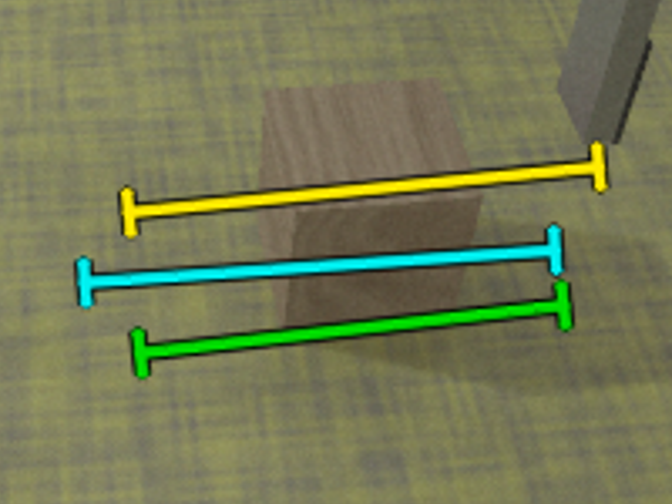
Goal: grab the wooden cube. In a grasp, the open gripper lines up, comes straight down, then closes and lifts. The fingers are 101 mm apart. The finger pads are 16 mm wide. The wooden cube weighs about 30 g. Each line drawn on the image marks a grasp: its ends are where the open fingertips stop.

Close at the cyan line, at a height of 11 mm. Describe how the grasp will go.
It's held firmly, and lifts cleanly.
